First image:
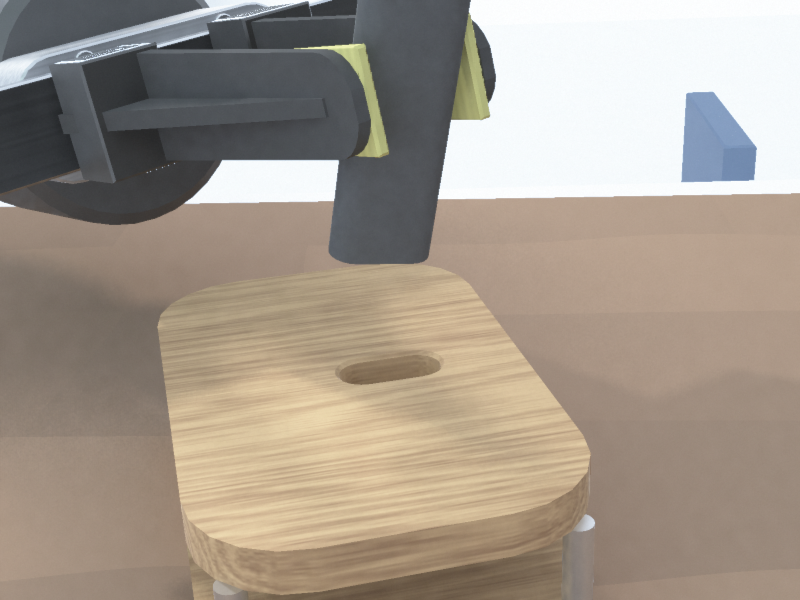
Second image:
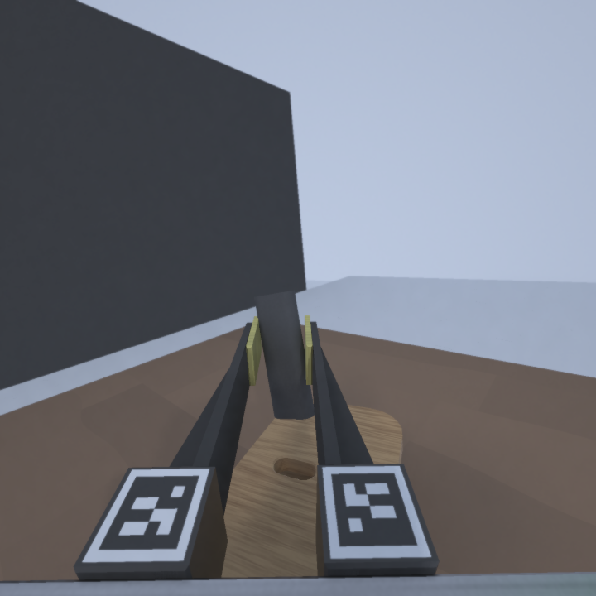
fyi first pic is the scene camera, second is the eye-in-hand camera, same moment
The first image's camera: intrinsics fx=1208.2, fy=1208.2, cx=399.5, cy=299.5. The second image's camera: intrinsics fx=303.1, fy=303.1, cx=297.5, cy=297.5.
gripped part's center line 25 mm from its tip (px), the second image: (284, 355)

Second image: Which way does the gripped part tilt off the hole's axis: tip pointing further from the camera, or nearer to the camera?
nearer

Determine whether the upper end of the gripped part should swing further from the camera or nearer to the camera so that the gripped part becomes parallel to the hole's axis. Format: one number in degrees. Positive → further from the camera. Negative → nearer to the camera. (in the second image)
-11

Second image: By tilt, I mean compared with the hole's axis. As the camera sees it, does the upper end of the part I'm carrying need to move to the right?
Yes
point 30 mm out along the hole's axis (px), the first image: (382, 214)
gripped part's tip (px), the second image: (294, 414)

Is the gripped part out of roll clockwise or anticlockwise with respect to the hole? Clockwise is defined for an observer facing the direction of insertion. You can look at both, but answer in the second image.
anticlockwise

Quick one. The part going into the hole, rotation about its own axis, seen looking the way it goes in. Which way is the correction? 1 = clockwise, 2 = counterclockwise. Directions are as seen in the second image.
1
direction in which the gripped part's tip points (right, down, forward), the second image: [0.16, 0.99, 0.03]
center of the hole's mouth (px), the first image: (389, 366)
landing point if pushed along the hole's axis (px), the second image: (299, 463)
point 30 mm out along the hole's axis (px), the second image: (287, 404)
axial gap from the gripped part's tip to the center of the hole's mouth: 23.9 mm
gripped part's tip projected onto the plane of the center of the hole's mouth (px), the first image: (385, 373)

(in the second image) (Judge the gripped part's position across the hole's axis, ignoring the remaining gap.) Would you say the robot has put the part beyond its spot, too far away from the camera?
Yes

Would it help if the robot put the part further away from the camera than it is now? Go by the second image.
No
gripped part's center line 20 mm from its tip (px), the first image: (393, 147)
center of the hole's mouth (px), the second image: (294, 467)
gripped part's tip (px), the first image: (378, 252)

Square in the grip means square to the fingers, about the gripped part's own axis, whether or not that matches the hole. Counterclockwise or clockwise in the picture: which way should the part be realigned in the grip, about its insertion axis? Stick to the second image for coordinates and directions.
counterclockwise
